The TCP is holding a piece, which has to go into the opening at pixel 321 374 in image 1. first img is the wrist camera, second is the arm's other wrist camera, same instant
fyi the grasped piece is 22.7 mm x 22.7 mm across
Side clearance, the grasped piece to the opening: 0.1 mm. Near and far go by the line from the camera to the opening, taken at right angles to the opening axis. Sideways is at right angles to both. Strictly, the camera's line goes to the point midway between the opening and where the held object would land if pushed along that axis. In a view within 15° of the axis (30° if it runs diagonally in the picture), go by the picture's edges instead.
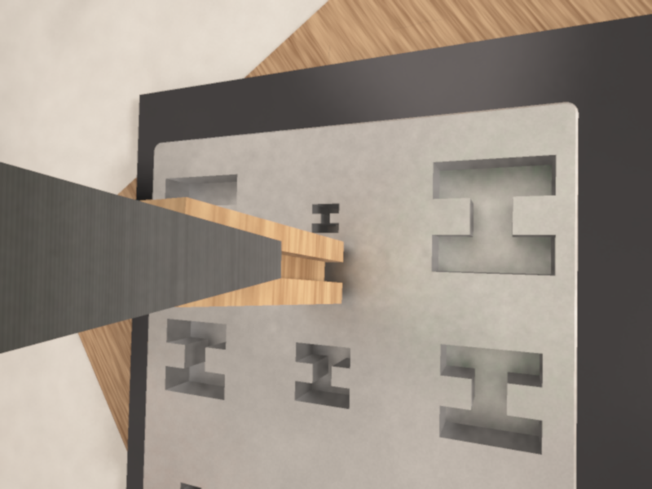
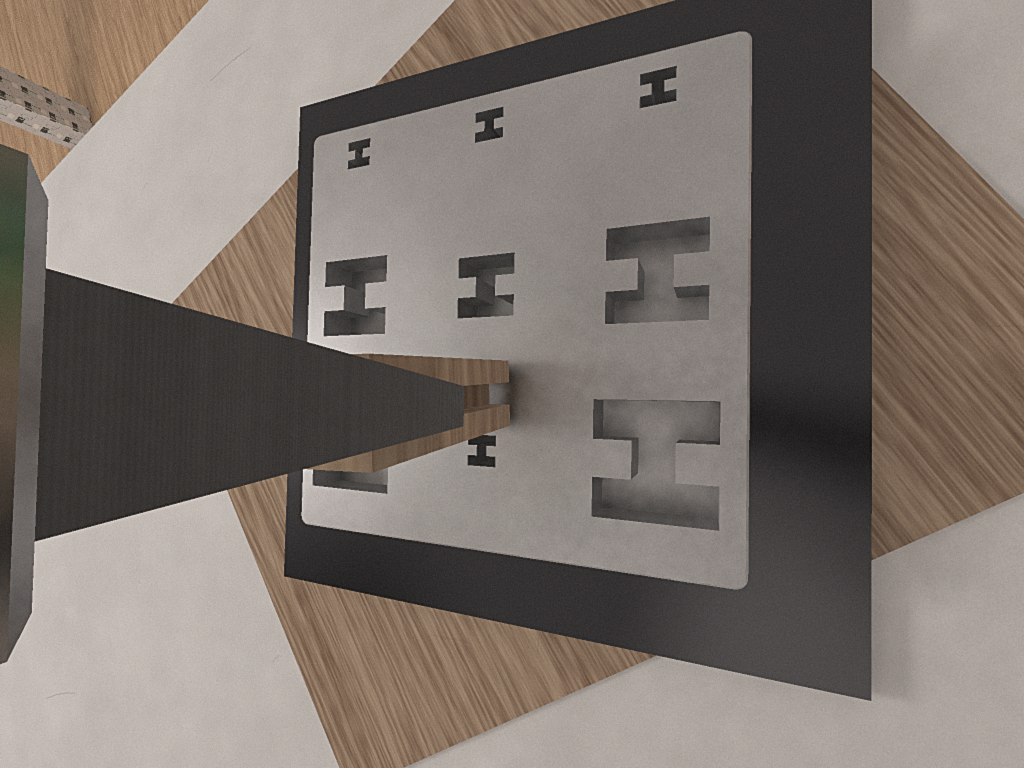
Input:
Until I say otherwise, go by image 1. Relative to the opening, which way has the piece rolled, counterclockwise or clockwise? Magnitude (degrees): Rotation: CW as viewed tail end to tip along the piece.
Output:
counterclockwise, 0.9°
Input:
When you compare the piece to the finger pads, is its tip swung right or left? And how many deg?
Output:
right, 3.8°
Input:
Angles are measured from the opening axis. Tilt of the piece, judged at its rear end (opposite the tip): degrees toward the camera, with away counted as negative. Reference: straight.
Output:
-2.1°
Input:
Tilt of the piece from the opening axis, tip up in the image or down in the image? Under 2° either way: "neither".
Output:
down
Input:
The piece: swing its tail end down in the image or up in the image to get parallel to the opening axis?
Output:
down
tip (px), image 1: [315, 272]
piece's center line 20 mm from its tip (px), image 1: [287, 268]
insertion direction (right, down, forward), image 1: [0.38, 0.03, 0.92]
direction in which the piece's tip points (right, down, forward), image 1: [0.44, 0.11, 0.89]
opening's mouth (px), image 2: [485, 286]
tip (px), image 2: [479, 393]
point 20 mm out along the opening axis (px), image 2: [459, 272]
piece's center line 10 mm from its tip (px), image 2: [467, 394]
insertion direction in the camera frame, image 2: [0.38, 0.03, 0.92]
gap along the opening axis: 5.7 mm
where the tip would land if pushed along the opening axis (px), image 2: [486, 393]
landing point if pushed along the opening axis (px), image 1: [321, 271]
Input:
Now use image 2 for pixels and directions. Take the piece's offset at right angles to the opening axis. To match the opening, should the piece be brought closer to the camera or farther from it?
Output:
Farther
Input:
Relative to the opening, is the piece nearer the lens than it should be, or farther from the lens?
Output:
Nearer
